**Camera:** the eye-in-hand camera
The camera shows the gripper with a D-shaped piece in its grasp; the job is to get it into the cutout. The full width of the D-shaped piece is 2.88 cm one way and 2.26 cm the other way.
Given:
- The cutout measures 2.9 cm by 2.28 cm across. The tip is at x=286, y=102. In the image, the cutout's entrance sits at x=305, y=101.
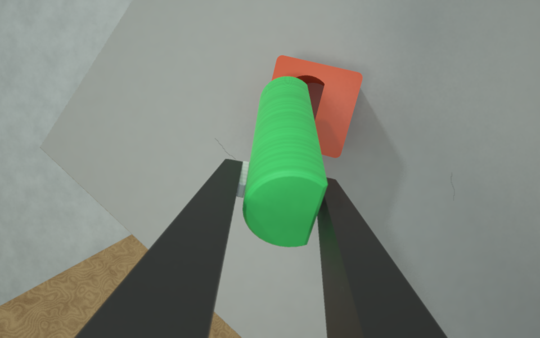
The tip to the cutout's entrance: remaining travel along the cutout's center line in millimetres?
Unclear from nearly end-on: about 6 to 27 mm. A side view would settle it.
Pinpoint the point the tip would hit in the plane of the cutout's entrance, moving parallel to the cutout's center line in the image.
x=290, y=103
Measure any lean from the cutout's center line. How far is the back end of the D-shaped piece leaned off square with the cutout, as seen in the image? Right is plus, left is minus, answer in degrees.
9°
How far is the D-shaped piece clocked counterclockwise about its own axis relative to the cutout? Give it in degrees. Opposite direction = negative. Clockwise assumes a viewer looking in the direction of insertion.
0
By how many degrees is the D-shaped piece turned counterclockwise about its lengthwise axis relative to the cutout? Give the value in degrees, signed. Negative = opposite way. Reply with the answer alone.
0
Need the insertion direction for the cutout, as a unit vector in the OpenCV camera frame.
[0.21, -0.14, 0.97]
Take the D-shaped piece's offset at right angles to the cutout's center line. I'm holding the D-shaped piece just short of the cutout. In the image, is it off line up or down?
down
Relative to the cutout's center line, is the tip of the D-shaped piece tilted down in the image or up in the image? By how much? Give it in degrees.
22 degrees up
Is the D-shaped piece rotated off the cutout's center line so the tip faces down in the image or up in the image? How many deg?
22 degrees up
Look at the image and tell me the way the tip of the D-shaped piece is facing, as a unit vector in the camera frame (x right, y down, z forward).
[0.03, -0.51, 0.86]
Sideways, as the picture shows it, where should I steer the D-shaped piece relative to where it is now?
Further right
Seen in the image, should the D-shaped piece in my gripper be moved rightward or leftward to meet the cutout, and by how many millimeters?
Rightward, 8.2 mm
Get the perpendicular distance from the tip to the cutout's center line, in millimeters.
8.3
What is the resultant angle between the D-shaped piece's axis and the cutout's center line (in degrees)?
25
